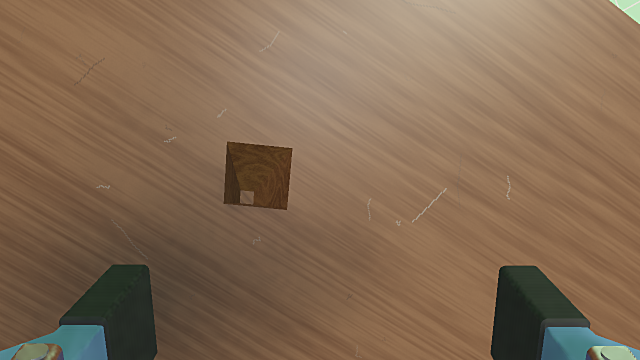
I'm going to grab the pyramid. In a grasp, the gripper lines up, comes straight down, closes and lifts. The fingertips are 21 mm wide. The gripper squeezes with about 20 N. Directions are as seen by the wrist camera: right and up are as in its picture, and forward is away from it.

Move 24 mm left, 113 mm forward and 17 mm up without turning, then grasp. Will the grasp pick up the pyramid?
Yes.

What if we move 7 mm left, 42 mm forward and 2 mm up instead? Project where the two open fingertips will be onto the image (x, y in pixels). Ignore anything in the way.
[177, 270] and [426, 271]

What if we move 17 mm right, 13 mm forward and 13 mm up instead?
[236, 249] and [543, 250]
